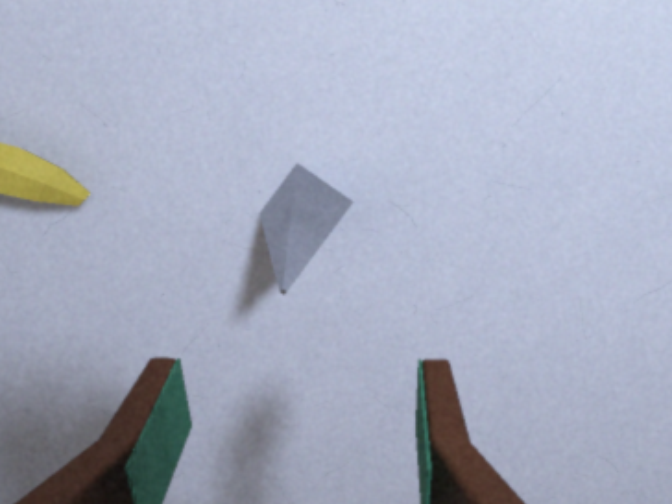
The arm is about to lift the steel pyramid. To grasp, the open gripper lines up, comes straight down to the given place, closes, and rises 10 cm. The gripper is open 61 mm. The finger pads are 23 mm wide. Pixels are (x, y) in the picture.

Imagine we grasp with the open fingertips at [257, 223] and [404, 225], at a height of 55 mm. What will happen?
A finger catches its edge, and pushes it aside.
